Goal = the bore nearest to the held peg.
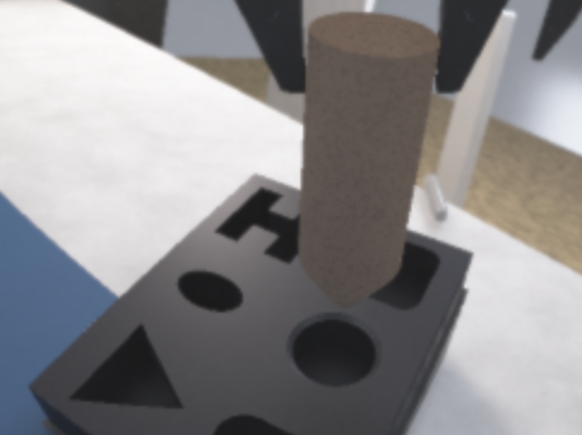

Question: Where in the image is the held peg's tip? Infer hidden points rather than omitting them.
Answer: (345, 297)
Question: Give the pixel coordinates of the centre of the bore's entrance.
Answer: (334, 348)
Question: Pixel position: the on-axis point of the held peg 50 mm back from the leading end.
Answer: (360, 163)
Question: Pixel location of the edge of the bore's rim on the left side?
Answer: (292, 343)
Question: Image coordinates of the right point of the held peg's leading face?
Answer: (359, 298)
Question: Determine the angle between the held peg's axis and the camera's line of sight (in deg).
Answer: 43.3°
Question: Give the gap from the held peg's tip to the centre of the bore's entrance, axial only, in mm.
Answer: 31.5 mm
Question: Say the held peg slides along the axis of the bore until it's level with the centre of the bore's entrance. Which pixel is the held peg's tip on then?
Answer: (338, 355)
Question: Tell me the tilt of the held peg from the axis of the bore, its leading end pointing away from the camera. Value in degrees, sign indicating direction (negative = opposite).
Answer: -1.0
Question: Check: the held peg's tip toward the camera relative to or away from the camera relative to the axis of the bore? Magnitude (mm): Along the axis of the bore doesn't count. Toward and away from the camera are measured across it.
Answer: Toward, 3.1 mm
